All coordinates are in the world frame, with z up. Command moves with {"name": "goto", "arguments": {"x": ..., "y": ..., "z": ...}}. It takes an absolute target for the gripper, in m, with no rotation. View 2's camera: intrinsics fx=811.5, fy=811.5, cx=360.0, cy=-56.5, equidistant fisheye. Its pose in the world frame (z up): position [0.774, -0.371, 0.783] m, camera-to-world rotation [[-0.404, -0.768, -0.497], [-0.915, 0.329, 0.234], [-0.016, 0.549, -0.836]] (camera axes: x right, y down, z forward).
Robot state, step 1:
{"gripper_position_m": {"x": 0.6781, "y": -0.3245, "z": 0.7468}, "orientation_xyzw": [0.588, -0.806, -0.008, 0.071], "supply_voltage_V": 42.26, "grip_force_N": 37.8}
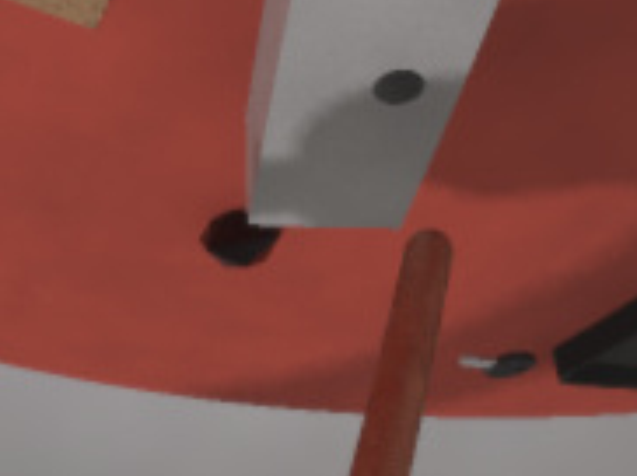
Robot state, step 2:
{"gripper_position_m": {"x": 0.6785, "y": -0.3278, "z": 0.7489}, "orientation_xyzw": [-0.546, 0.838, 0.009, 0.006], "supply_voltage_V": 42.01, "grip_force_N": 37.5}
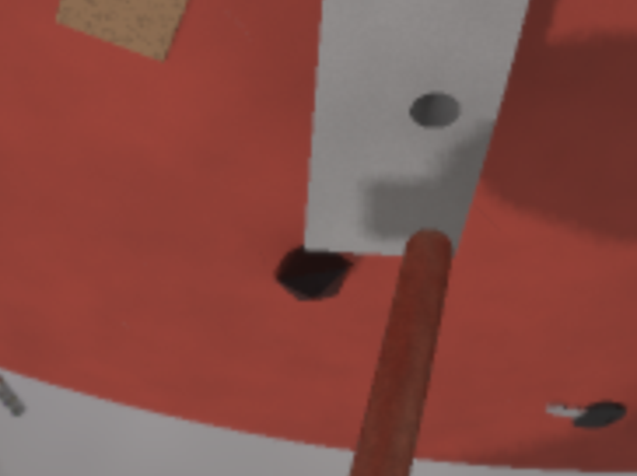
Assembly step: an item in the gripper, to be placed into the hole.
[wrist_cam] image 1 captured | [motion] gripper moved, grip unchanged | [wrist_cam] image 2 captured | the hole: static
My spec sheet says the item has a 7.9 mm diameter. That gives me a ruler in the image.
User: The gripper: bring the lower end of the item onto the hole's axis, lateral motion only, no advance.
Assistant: {"name": "goto", "arguments": {"x": 0.6748, "y": -0.3286, "z": 0.7489}}
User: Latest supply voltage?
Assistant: 42.01 V
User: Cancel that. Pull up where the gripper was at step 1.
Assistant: {"x": 0.6781, "y": -0.3245, "z": 0.7468}
